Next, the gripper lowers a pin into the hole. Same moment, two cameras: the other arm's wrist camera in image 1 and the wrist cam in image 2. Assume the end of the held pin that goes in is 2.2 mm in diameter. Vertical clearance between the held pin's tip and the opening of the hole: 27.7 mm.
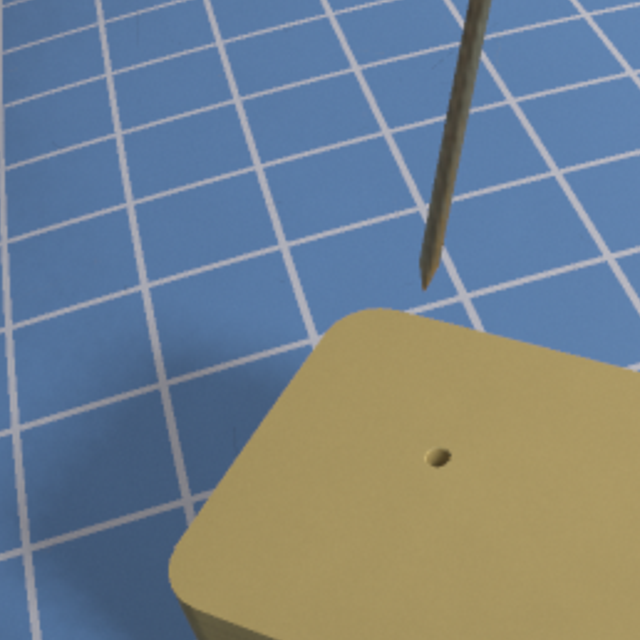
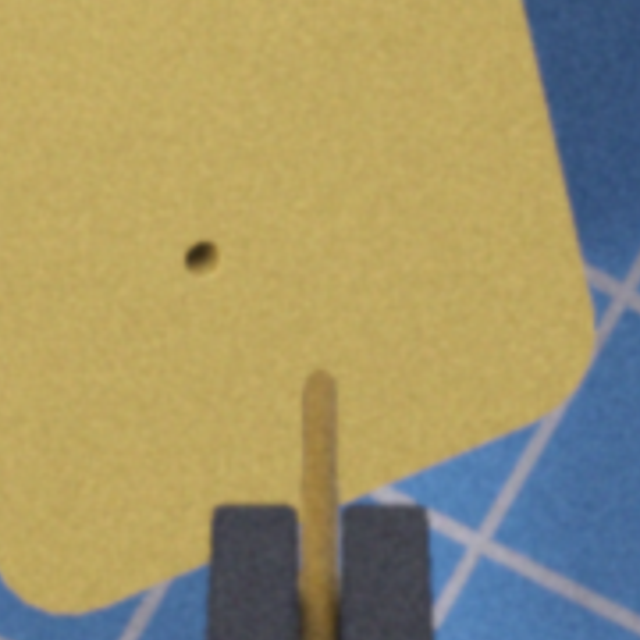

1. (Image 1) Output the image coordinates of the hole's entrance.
(437, 457)

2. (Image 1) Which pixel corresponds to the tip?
(424, 290)

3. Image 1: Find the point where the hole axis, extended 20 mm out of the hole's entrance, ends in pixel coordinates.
(418, 343)

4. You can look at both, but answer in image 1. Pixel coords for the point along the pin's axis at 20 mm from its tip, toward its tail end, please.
(456, 120)

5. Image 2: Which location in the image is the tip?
(320, 370)

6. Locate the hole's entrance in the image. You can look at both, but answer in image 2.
(203, 260)

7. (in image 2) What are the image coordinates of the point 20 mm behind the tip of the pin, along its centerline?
(320, 478)

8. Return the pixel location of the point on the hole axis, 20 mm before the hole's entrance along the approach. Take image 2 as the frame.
(295, 344)

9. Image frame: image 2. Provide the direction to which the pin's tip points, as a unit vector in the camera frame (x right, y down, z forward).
[0.00, -0.13, 0.99]

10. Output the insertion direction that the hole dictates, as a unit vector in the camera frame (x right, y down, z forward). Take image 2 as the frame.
[-0.37, -0.15, 0.92]

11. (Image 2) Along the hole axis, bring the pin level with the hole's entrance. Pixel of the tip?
(189, 249)

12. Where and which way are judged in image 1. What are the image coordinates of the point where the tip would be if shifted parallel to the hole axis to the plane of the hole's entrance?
(449, 454)

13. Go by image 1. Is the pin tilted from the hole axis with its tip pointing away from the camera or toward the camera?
Toward

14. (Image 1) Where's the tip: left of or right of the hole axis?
Right

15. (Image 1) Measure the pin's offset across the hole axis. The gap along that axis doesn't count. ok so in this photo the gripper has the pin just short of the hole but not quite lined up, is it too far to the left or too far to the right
too far to the right
